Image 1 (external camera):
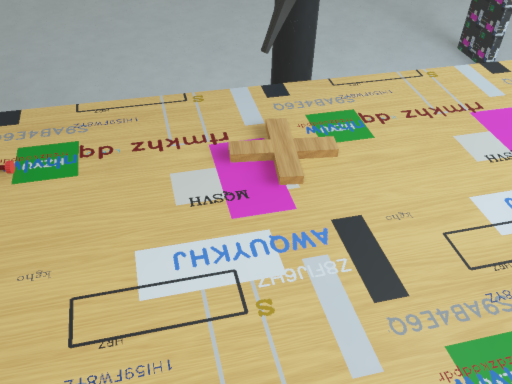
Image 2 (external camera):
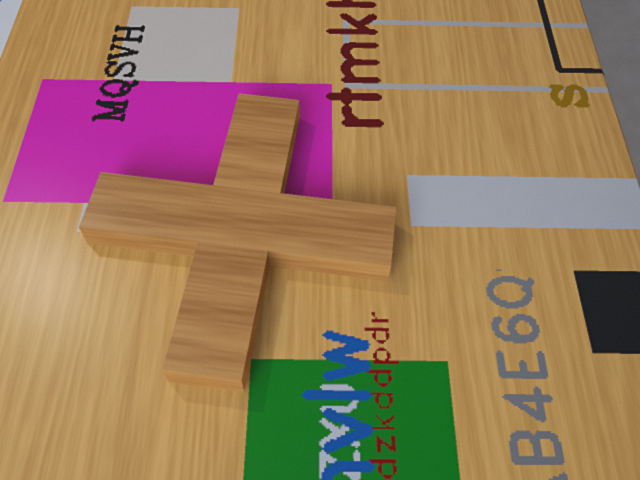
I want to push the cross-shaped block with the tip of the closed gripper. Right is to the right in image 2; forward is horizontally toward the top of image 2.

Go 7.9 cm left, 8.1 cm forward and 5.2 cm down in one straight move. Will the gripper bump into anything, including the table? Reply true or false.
false
